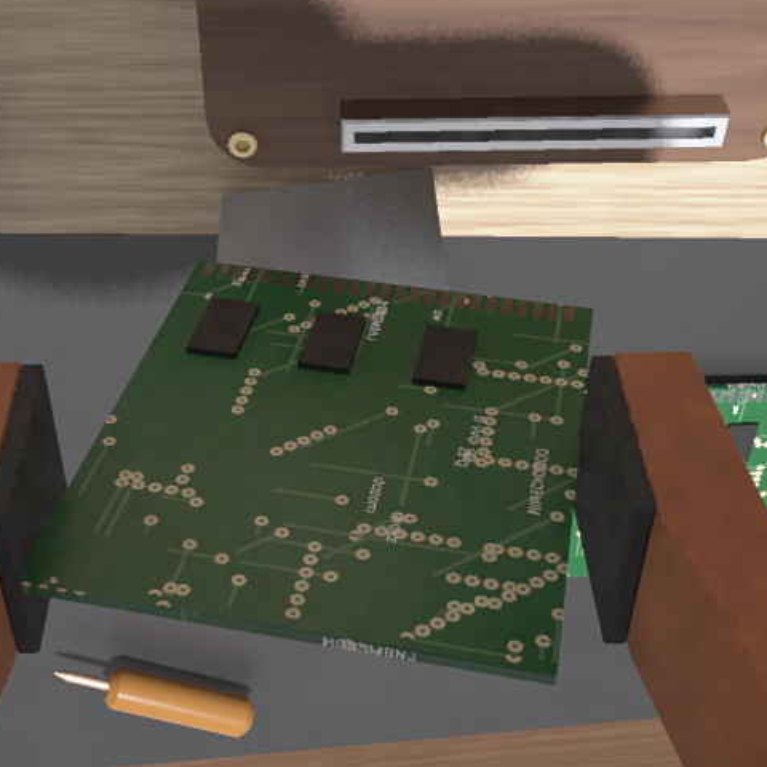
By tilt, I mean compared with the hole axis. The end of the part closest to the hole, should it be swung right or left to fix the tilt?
It should be swung left.

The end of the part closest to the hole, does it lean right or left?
It leans right.

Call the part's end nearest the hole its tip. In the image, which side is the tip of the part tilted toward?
Right

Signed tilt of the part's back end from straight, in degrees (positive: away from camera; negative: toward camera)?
-9°

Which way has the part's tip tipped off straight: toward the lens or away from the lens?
Away from the lens, by 9°.

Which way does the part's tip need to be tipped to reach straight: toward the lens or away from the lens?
Toward the lens, by 9°.

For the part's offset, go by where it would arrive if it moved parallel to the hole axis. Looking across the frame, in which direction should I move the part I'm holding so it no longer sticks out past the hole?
To the right.
